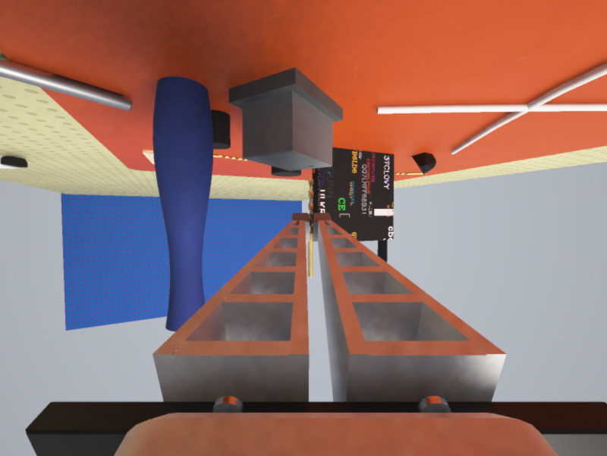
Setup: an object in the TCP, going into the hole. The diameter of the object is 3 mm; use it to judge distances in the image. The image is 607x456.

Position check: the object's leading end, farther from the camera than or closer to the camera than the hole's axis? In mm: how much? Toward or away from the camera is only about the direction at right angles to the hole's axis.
Unclear from this view: somewhere between 7.0 mm closer and 7.0 mm farther. I'd look again from closer, or from another side.
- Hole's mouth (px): (310, 166)
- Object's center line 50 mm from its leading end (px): (310, 261)
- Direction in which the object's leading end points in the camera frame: [0.00, -1.00, -0.04]
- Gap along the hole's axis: 7.3 mm
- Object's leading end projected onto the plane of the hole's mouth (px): (310, 166)
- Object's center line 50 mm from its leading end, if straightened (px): (310, 261)
